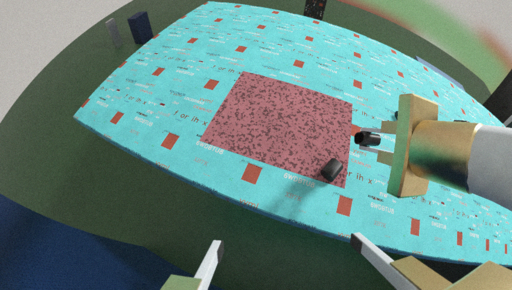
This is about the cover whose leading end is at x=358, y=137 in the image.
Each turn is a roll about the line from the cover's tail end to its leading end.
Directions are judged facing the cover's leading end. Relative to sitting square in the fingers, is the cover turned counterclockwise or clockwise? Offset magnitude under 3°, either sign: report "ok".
Counterclockwise

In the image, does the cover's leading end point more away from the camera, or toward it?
Toward

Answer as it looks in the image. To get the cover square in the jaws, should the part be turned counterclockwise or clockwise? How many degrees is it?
10° clockwise
